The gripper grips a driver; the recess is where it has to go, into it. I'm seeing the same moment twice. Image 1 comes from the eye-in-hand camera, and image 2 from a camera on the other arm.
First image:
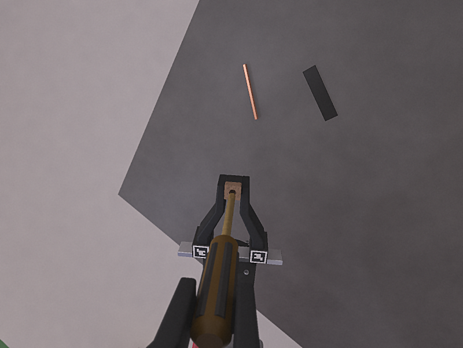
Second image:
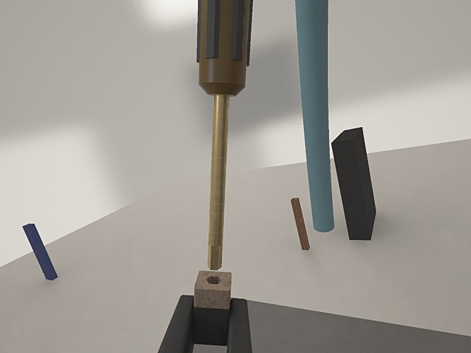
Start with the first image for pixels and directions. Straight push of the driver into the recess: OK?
Yes. It's lined up and straight, so push it straight in.
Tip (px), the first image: (232, 195)
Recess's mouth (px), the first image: (232, 192)
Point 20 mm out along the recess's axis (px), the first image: (230, 204)
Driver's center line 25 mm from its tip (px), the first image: (229, 210)
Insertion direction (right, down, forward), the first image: [0.07, -0.35, 0.93]
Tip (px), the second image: (214, 267)
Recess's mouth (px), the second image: (213, 280)
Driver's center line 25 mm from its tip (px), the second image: (217, 204)
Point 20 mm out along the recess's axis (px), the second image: (216, 231)
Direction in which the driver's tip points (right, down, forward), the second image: [-0.05, 0.98, 0.19]
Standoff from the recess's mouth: 5.3 mm
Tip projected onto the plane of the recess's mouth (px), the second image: (213, 280)
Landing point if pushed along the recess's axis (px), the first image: (232, 192)
